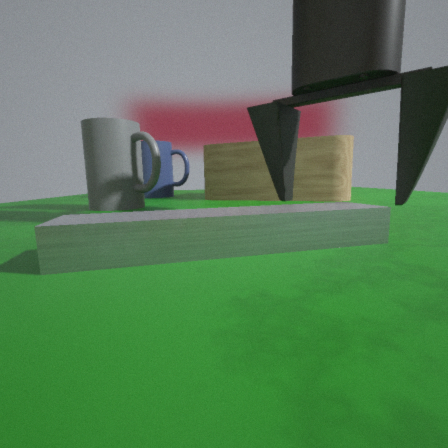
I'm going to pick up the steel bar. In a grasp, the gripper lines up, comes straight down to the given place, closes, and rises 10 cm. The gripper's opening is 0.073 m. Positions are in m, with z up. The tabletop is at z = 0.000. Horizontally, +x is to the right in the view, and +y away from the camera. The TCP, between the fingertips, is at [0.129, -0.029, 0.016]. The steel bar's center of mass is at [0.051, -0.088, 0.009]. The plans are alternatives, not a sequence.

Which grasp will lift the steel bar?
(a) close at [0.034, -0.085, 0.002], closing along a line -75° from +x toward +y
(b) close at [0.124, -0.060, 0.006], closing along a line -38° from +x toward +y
(a)

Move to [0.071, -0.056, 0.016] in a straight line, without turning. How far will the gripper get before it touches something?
About 0.027 m

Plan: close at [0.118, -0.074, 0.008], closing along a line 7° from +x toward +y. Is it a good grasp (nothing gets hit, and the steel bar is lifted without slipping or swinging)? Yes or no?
No

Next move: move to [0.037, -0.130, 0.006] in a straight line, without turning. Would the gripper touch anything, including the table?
Yes

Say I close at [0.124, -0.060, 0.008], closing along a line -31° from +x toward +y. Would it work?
No.

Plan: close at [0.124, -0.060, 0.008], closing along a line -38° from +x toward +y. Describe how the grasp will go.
It slips out as the fingers close.

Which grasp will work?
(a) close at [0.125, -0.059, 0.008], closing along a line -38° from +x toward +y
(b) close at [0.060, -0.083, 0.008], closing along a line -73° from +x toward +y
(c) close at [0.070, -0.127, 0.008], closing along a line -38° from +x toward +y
(b)

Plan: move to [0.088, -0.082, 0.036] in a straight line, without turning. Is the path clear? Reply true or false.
true

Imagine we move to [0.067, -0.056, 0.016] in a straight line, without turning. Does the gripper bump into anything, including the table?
Yes.
